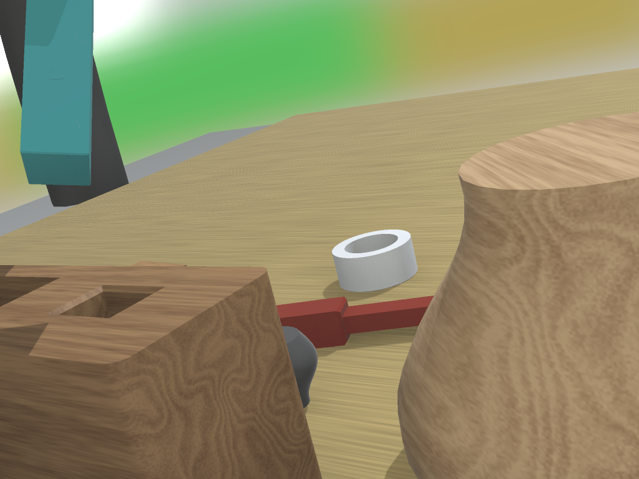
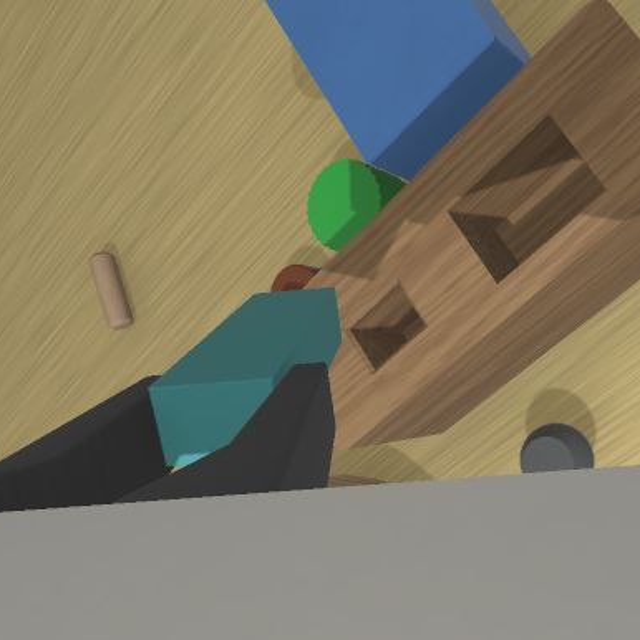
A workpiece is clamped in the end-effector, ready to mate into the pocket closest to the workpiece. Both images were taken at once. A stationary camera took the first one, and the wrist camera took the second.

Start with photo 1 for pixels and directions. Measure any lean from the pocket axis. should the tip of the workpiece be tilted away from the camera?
yes

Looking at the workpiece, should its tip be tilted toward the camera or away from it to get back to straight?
away

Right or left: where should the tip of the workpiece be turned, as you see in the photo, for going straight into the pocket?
right

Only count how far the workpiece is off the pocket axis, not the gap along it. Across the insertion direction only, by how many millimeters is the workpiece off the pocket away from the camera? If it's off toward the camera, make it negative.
-4 mm

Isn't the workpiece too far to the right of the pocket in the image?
No
